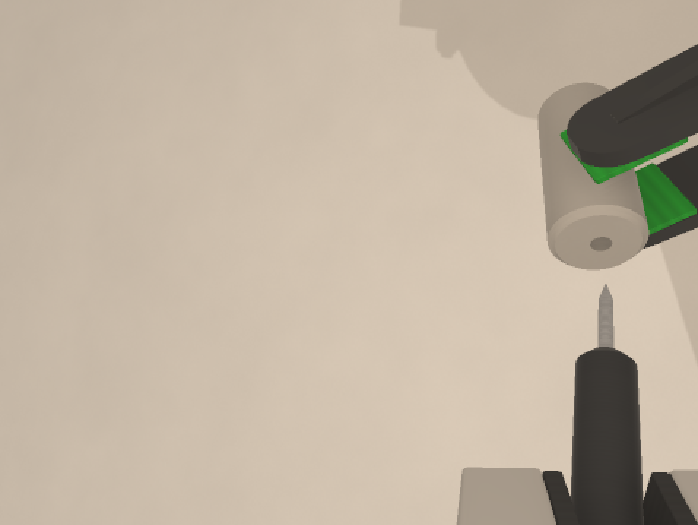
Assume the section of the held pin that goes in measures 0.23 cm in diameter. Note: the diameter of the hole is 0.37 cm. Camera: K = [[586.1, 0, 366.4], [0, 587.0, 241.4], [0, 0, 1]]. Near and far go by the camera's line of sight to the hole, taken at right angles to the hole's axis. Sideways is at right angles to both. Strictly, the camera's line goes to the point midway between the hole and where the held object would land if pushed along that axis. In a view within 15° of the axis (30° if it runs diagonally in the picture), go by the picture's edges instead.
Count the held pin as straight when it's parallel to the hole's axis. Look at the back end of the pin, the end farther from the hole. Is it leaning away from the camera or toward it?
Toward it
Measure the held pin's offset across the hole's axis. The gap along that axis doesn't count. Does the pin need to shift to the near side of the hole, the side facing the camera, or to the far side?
near
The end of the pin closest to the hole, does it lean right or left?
It leans right.
